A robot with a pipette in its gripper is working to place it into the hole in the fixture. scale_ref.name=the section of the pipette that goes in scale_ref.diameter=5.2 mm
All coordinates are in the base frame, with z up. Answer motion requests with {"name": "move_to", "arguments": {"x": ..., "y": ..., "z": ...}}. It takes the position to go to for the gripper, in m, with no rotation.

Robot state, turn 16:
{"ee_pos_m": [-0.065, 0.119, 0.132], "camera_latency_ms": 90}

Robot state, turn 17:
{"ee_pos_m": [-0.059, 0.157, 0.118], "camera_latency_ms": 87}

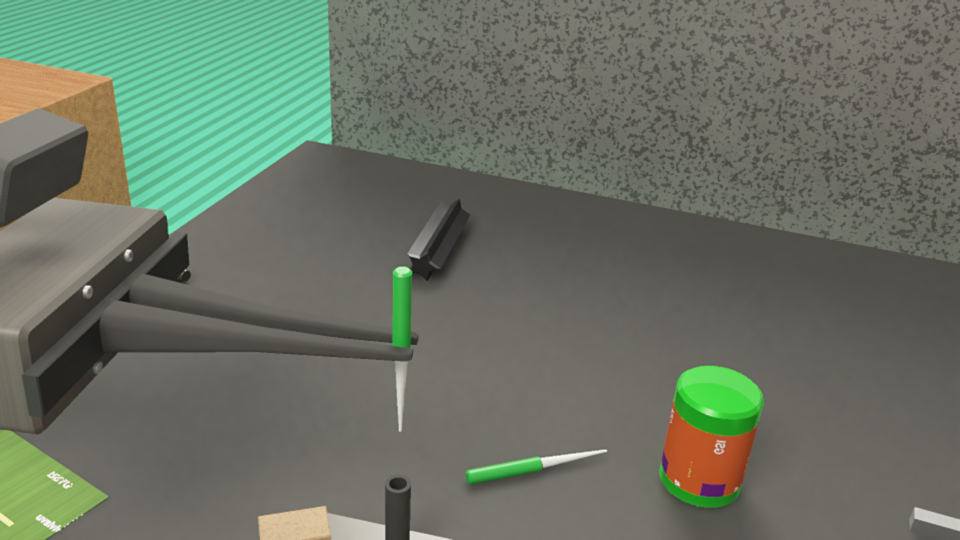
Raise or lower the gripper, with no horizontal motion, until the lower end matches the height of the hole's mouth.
{"name": "move_to", "arguments": {"x": -0.059, "y": 0.157, "z": 0.088}}
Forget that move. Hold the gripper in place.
{"name": "move_to", "arguments": {"x": -0.059, "y": 0.157, "z": 0.118}}
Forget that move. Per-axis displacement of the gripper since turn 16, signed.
[0.006, 0.038, -0.014]
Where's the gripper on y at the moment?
0.157
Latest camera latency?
87 ms
